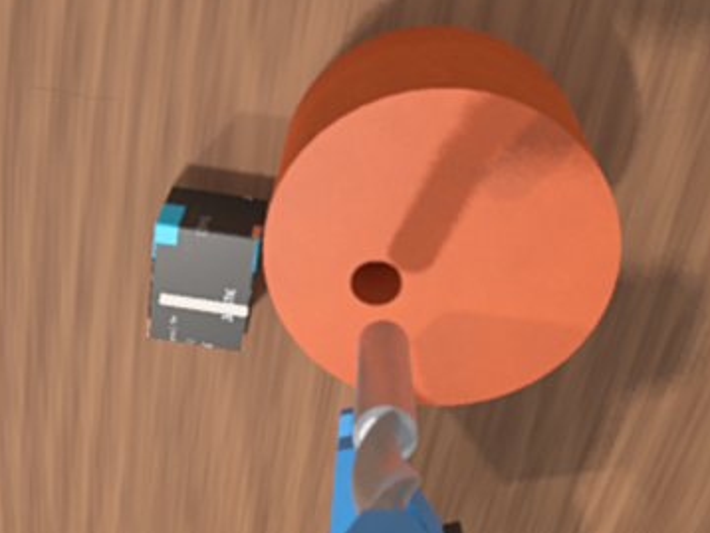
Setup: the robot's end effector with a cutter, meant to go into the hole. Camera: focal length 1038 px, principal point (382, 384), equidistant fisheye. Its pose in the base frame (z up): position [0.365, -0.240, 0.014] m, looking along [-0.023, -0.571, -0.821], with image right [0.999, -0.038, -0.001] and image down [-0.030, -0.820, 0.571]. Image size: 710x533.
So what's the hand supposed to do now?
Swing the cutter's back end 14° away from the camera, pivoting on its leading end. Shift the cutter 1.9 mm left. Then guide it straight in.
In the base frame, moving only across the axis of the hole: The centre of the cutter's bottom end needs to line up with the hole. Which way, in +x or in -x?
-x
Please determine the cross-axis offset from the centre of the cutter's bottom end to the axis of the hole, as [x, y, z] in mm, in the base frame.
[-1.9, 0.2, 0.0]
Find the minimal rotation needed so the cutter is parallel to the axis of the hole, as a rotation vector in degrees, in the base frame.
[14, -1, 0]
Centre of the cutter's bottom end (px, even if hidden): (383, 343)
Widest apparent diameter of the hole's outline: 53 px
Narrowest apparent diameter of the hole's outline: 46 px
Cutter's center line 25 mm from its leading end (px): (384, 380)
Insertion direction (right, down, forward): [0.00, -0.57, 0.82]
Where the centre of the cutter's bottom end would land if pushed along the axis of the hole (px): (383, 283)
